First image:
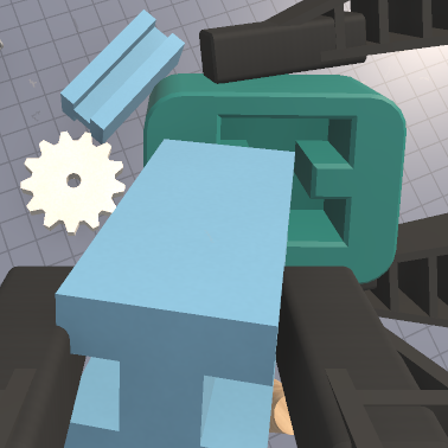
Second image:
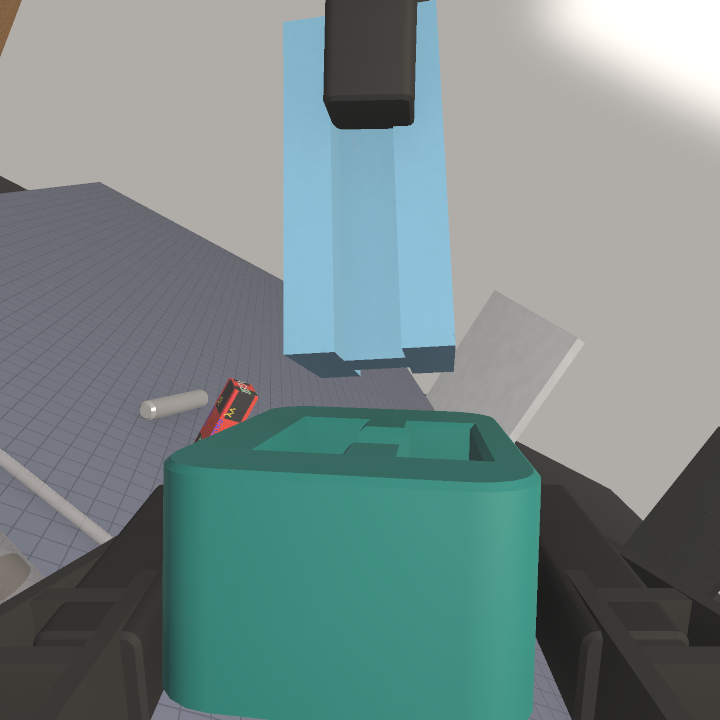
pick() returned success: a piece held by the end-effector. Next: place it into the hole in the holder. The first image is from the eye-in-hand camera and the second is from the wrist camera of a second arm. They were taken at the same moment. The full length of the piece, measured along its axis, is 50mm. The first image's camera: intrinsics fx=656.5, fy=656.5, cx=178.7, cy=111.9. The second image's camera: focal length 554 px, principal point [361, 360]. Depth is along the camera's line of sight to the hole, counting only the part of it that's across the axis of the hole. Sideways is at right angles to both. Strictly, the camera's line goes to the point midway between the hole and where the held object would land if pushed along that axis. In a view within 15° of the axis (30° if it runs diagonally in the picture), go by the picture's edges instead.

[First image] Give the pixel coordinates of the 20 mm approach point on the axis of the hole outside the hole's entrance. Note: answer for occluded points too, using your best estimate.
[305, 222]

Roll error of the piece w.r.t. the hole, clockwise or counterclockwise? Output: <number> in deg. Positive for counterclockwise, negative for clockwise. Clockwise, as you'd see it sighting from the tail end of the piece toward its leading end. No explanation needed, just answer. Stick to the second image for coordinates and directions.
-2

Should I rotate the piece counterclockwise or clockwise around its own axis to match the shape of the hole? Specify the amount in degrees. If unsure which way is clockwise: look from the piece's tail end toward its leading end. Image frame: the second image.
2° counterclockwise

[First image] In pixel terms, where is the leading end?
[224, 205]

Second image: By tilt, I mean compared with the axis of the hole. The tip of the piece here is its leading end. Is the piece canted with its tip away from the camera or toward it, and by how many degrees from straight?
Tip toward the camera, 12°

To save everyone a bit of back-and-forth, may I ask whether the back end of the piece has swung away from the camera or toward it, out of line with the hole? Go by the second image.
Away

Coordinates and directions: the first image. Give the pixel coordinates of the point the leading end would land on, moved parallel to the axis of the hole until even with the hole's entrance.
[221, 190]

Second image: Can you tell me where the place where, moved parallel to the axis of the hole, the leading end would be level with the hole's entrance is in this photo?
[376, 420]

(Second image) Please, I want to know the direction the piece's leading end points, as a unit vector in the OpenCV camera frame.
[0.03, 0.98, -0.17]

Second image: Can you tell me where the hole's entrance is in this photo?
[380, 434]

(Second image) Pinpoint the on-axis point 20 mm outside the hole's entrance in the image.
[384, 277]

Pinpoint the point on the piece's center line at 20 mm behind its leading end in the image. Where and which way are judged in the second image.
[374, 236]

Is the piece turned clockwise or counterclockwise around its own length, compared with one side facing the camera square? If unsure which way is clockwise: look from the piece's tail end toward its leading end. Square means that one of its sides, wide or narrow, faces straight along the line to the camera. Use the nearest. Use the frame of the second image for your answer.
Clockwise

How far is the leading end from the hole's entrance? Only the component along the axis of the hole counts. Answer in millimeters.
8.4 mm

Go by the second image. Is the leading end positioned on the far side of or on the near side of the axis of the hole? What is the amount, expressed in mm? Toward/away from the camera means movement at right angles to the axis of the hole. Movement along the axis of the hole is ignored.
11.8 mm to the far side

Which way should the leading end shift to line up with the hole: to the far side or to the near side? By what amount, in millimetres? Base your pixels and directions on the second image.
11.8 mm to the near side

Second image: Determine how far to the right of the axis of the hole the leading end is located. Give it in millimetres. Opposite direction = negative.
-0.6

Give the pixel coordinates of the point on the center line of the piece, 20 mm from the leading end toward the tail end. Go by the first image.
[206, 261]

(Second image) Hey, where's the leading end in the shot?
[378, 364]

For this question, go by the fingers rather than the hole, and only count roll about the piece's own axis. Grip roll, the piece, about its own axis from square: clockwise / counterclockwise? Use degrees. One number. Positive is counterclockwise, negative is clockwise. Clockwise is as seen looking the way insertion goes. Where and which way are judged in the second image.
-2

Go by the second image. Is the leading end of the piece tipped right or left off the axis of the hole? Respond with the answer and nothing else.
Right

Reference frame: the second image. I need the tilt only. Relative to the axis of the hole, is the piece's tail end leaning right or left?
Left

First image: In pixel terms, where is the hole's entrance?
[284, 182]

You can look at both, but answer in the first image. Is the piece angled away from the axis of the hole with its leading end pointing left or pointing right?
Right

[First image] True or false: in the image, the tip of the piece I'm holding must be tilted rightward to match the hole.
False
